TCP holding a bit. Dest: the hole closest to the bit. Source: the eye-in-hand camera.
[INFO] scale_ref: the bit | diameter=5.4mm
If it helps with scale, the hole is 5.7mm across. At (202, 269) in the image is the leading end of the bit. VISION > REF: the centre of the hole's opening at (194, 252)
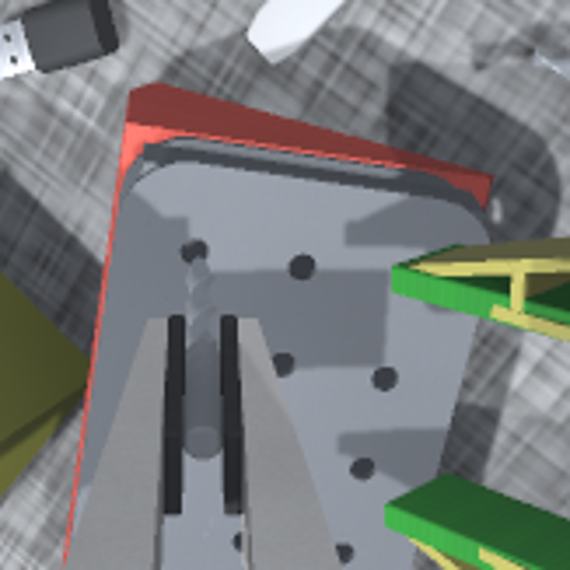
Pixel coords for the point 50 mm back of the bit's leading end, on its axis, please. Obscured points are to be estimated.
(202, 397)
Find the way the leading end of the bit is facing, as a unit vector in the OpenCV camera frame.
[0.00, -0.43, 0.90]
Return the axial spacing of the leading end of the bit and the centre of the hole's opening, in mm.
26.4 mm
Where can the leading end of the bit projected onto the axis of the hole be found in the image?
(198, 303)
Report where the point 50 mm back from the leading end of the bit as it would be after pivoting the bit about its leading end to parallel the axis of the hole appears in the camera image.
(212, 395)
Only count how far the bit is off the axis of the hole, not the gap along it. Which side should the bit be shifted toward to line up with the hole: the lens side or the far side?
the far side
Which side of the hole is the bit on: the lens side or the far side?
the lens side
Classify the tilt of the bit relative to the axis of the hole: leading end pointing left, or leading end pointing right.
Right
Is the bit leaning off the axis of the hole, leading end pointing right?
Yes
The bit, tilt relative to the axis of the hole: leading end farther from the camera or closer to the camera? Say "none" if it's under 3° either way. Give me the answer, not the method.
none
